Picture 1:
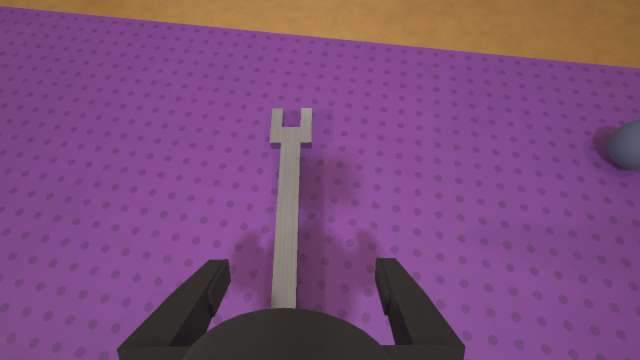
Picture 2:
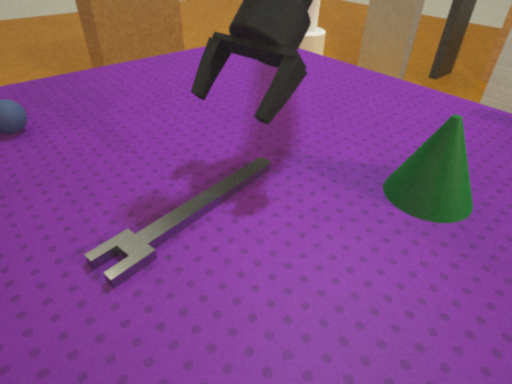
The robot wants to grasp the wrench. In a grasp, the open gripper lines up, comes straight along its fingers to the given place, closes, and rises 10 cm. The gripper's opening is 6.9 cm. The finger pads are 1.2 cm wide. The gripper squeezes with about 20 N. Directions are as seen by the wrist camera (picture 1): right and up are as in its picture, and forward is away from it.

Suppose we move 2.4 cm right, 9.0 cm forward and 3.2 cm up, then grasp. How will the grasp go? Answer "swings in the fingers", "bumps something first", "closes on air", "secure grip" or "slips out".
bumps something first
